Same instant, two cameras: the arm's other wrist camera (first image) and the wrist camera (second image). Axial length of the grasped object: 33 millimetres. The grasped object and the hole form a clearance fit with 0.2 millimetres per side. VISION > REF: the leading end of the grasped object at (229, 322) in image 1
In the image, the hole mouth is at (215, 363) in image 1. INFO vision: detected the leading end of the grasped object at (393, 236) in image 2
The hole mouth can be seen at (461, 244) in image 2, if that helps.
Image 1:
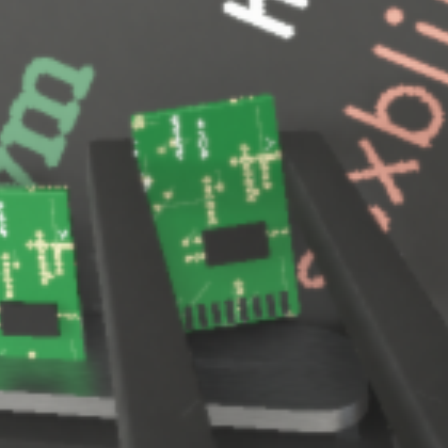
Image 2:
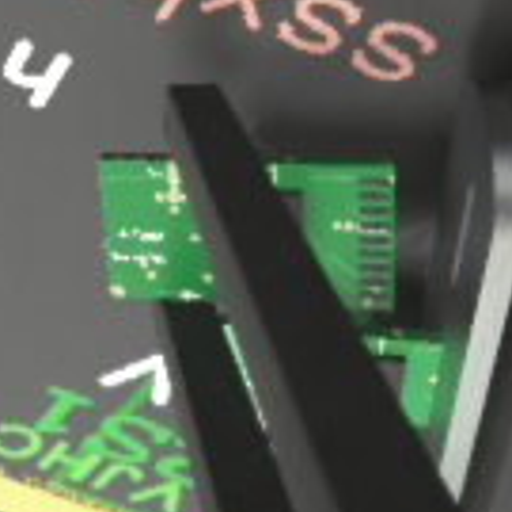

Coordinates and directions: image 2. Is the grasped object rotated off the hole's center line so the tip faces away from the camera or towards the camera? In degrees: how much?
1° towards
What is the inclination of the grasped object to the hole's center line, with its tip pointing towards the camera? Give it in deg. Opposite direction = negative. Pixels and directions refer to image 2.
1
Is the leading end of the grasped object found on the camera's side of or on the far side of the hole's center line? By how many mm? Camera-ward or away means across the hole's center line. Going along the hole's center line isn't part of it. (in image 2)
3.2 mm to the camera's side
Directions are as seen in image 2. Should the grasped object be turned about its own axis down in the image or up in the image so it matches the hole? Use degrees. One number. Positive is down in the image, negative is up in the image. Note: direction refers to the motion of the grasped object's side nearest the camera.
16
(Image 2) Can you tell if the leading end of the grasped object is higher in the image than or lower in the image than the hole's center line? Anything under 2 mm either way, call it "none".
none
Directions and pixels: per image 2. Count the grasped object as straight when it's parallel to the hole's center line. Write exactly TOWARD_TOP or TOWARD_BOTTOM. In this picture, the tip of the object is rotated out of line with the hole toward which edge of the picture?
TOWARD_TOP
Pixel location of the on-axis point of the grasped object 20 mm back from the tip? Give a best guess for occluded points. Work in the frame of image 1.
(212, 193)
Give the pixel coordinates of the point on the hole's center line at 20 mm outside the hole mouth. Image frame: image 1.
(203, 237)
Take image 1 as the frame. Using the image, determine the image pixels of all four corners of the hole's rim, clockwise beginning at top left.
(147, 356), (286, 363), (286, 371), (146, 363)
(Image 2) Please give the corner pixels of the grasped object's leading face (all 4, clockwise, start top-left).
(393, 158), (395, 167), (393, 310), (391, 301)
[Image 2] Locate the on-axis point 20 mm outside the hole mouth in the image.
(281, 231)
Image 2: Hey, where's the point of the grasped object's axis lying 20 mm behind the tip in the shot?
(215, 229)
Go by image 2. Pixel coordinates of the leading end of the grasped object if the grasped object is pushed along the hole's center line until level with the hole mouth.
(466, 241)
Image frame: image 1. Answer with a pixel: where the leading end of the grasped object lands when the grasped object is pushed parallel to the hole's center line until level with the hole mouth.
(234, 371)
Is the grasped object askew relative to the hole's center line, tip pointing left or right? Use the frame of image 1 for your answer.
Right
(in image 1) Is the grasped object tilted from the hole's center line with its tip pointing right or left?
Right
